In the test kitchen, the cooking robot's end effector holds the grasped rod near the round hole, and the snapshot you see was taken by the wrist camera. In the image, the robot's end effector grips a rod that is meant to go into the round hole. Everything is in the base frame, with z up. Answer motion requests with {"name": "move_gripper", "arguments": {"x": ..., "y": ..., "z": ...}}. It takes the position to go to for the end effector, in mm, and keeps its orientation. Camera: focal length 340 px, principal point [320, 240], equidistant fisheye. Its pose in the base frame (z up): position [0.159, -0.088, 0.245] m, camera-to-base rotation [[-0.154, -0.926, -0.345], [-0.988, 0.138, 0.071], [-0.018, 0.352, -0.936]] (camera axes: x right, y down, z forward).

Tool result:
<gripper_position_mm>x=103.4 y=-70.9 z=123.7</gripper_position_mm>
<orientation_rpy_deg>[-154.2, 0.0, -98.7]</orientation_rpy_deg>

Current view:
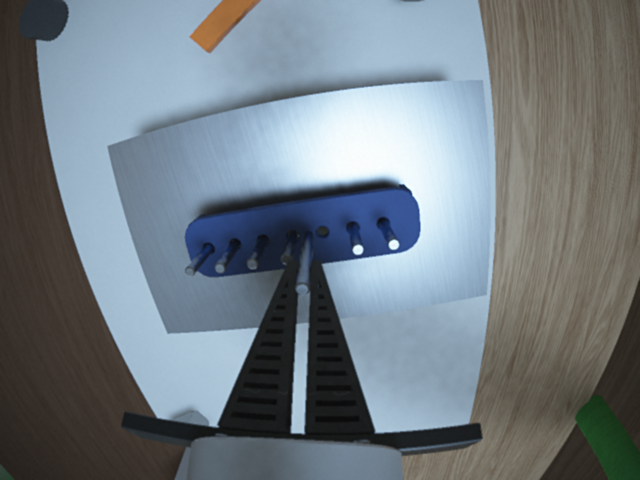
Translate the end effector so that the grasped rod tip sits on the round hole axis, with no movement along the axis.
{"name": "move_gripper", "arguments": {"x": 101.8, "y": -77.6, "z": 123.7}}

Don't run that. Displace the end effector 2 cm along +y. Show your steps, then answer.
Now at x=103.4 y=-70.9 z=123.7
Move by x=0.0 y=20.0 z=0.0
x: 103.4 + 0.0 = 103.4
y: -70.9 + 20.0 = -50.9
z: 123.7 + 0.0 = 123.7
Answer: {"name": "move_gripper", "arguments": {"x": 103.4, "y": -50.9, "z": 123.7}}
